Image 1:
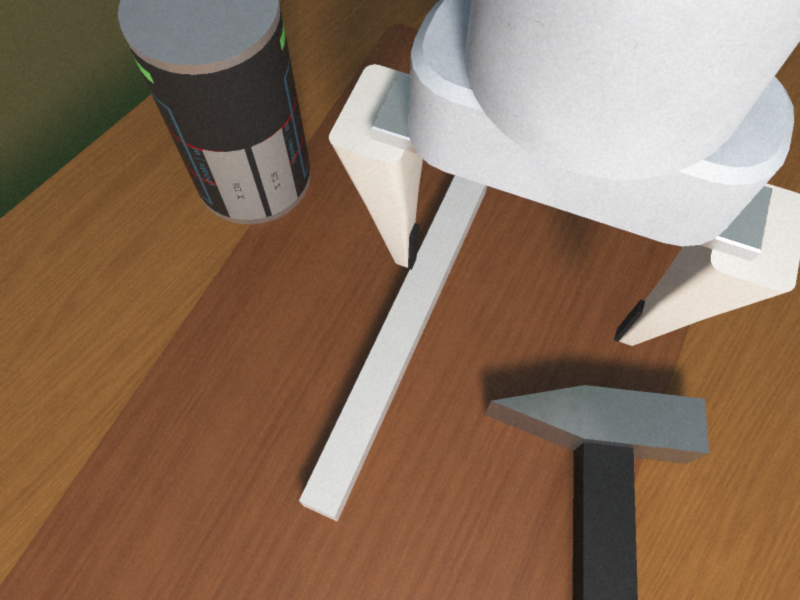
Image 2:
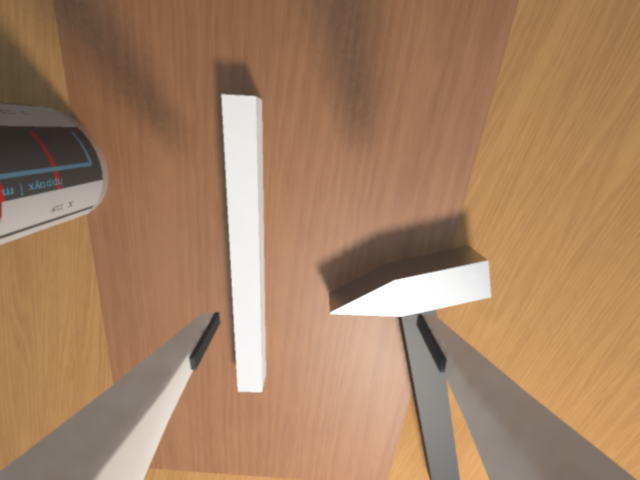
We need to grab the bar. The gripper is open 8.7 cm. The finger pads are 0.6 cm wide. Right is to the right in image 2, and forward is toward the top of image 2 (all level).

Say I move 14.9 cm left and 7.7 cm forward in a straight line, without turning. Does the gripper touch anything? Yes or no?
Yes
